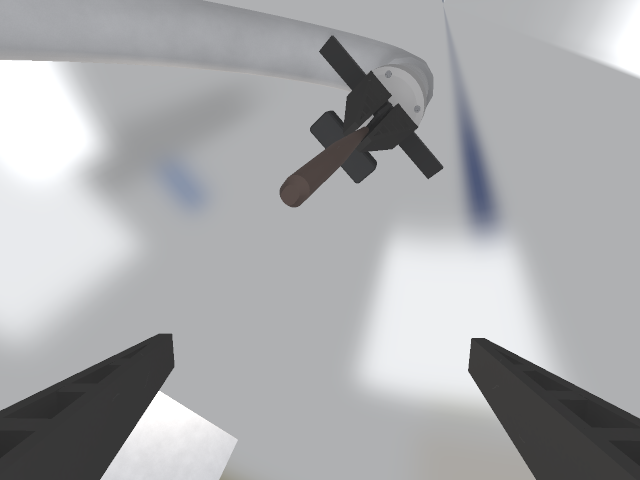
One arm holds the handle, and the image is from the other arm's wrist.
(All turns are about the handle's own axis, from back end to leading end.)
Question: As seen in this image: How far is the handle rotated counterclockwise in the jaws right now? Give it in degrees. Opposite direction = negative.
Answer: 6.9
